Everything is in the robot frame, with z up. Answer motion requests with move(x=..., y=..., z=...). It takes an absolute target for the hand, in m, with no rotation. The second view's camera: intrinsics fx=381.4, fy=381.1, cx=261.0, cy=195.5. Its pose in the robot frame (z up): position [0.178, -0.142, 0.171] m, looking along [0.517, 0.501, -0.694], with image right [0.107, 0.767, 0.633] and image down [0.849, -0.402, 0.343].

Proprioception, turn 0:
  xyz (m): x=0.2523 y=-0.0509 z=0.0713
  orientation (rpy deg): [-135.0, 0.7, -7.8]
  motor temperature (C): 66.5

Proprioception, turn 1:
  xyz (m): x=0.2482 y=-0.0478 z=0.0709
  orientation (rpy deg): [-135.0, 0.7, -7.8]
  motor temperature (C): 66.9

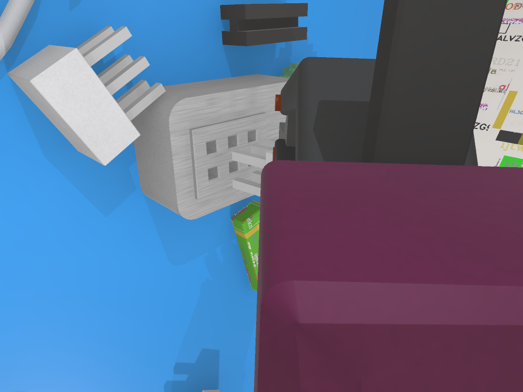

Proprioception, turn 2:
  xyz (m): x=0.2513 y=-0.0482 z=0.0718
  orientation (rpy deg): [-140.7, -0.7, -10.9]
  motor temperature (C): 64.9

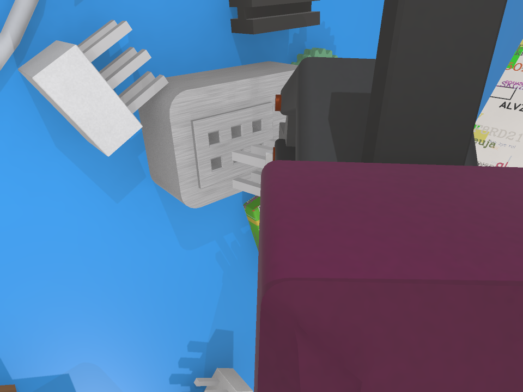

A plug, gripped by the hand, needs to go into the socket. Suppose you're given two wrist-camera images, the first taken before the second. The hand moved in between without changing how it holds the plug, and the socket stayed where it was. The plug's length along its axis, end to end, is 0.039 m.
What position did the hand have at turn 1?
x=0.2482 y=-0.0478 z=0.0709
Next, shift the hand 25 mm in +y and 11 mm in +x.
move(x=0.2623, y=-0.0232, z=0.0718)
